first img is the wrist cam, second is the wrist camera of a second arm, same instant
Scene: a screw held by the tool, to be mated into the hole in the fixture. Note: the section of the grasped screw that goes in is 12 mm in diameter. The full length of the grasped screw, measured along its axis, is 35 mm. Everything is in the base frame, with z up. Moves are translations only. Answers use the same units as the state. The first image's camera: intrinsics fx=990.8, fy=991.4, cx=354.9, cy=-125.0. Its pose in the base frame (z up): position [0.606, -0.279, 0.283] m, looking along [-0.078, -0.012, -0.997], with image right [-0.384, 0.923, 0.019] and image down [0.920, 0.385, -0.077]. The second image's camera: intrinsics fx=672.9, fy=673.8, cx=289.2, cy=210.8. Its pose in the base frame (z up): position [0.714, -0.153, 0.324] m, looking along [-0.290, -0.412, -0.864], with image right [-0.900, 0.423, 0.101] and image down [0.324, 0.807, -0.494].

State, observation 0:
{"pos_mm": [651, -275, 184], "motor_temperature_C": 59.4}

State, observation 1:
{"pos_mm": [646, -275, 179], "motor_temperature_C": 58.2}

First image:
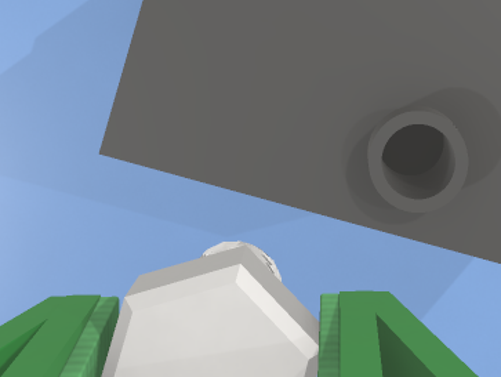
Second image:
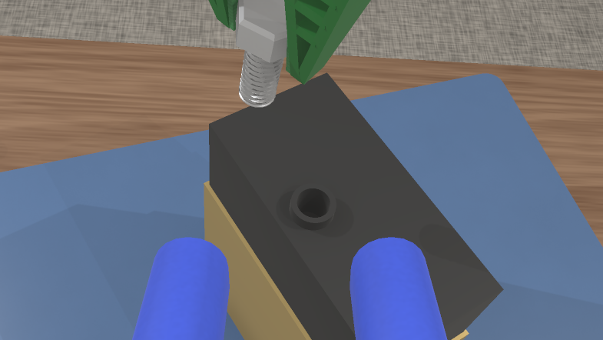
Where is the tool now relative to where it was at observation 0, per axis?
[-5, 0, -5]
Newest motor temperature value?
58.2 C
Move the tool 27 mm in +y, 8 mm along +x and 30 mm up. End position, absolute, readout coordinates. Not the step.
[654, -248, 209]
